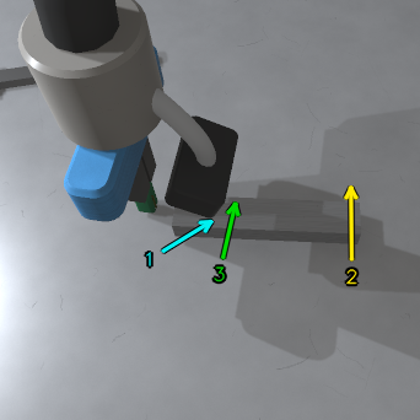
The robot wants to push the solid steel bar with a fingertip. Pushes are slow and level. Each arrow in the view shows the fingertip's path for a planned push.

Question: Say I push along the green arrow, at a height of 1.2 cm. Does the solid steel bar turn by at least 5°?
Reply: Yes.
